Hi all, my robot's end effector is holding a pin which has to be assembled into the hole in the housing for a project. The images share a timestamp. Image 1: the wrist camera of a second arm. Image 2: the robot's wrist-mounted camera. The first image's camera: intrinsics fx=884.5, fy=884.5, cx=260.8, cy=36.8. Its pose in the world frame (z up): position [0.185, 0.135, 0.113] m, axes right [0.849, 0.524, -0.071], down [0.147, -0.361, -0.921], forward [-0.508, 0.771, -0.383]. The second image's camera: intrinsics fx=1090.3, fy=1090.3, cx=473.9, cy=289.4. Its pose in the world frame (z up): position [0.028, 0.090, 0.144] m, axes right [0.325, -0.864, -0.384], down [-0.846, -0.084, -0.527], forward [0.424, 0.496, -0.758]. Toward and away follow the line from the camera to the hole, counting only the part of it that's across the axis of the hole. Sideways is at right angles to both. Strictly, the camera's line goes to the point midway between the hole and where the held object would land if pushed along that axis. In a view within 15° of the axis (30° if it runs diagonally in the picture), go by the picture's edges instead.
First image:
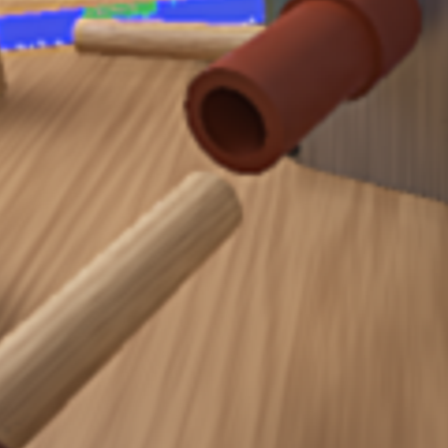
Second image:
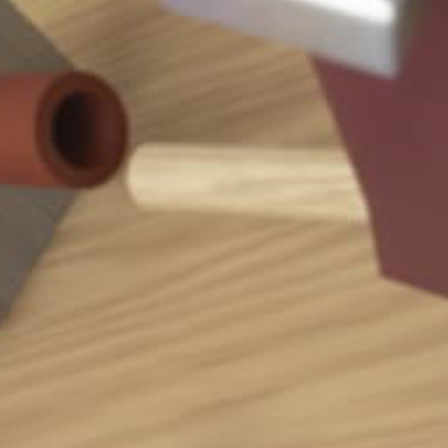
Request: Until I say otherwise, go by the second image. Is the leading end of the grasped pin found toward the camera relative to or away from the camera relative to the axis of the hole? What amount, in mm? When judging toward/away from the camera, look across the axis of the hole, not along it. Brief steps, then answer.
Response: The second image: tip at (151, 176), hole at (83, 130)
The first image: tip at (215, 200), hole at (232, 122)
Let g be the gap along the axis, d the offset away from the second image's camera, and s the offset downward in the second image
s ≈ 7.4 mm
In the second image it looks 10.8 mm out along the axis: 0.65 g + 0.76 d - 0.02 s = 10.8
In the first image it looks 8.4 mm across the axis (down is positive): 1.0 d - 0.09 s = 8.4
Solving: g = 6.2 mm, d = 9.1 mm
=> Away, 9.1 mm
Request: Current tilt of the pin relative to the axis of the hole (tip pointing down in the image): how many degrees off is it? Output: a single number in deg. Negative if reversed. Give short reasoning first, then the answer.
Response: Tip at (151, 176)
30 mm back along its center line: (287, 182)
If it were straight, that would be at (284, 182)
The difference has a component of 0.1 px down in the image
At about 6.22 px/mm, that's 0.1 / 6.22 = 0.0 mm
Its back end leans asin(0.0 / 30) = 0° that way
=> 0
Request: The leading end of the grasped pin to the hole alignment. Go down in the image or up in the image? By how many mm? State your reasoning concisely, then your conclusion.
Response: Tip at (151, 176), hole at (83, 130)
Gap along the axis ≈ 6.3 mm
Pushed straight in, it lands at (125, 174)
Its miss has a component of 42.6 px down in the image
Scale that way ≈ 5.8 px/mm
Offset = 42.6 / 5.8 = 7.3 mm
=> Up, 7.3 mm
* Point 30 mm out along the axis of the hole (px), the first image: (115, 215)
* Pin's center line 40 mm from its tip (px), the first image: (48, 359)
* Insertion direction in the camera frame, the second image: [-0.86, -0.08, 0.50]
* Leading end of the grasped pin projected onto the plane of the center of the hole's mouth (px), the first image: (235, 182)
